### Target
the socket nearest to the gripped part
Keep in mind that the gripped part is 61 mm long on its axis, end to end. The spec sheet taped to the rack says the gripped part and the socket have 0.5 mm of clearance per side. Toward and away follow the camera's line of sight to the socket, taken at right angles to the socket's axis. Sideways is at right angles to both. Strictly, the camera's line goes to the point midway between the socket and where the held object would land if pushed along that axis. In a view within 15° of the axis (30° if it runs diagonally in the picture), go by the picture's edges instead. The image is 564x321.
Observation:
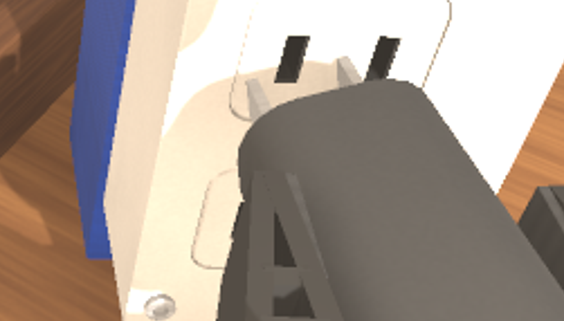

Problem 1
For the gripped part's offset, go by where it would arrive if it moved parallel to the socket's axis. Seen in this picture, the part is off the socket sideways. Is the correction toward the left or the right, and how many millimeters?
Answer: Toward the right, 6.2 mm
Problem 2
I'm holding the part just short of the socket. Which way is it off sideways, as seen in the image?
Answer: Left.
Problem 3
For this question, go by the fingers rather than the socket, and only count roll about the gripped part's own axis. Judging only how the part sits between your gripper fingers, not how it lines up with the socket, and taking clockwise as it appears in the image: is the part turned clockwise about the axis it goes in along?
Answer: No
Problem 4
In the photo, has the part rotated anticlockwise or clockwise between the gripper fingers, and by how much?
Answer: It has rotated 16° anticlockwise between the fingers.
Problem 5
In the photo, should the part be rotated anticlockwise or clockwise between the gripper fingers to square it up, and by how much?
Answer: It should be rotated 16° clockwise between the fingers.
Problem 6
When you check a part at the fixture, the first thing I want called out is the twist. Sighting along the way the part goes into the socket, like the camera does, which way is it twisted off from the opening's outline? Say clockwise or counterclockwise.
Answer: counterclockwise
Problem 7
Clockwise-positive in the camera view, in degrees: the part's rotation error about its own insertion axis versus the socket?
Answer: -16°
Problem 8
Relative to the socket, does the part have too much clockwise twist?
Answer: No.
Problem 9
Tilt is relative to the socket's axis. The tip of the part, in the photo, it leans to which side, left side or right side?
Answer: left
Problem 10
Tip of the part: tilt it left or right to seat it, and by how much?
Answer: Right by 3°
